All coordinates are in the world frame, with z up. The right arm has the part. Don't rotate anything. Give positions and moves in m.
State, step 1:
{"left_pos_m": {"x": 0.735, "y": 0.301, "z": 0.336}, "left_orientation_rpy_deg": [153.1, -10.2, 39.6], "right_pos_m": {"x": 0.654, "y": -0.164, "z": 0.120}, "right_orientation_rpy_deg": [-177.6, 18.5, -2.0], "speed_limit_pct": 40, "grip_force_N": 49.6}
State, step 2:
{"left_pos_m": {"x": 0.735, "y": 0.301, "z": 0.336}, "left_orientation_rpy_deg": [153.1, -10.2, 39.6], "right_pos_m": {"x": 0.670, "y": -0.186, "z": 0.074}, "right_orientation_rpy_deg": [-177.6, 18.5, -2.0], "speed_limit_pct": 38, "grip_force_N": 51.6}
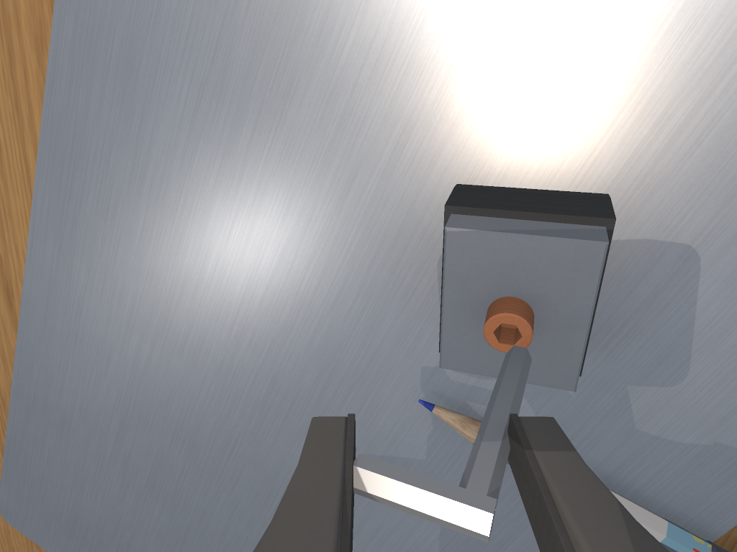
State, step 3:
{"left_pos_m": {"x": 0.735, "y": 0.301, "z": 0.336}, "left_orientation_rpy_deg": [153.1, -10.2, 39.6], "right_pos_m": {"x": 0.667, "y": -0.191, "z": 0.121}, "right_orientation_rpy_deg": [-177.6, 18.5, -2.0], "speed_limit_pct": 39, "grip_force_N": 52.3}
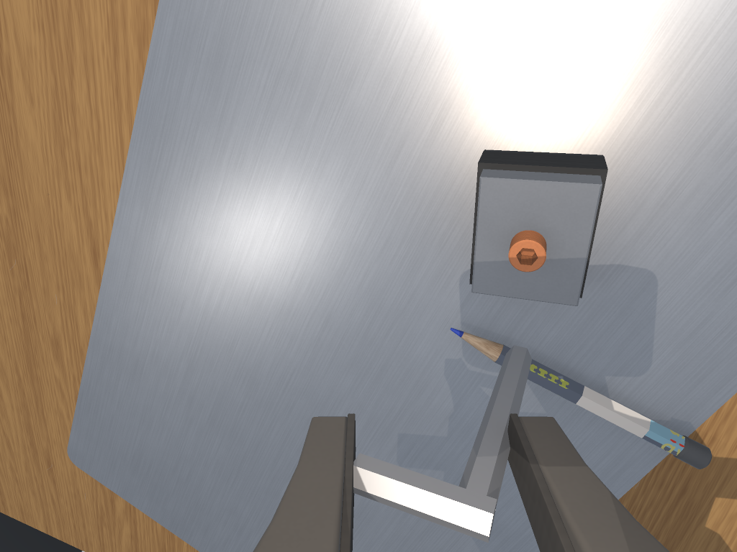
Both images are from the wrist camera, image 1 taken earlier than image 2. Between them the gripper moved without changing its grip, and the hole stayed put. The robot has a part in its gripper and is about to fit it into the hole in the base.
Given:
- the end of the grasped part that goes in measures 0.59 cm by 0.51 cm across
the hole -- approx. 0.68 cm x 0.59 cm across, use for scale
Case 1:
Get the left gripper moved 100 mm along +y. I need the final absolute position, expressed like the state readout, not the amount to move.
{"x": 0.735, "y": 0.401, "z": 0.336}
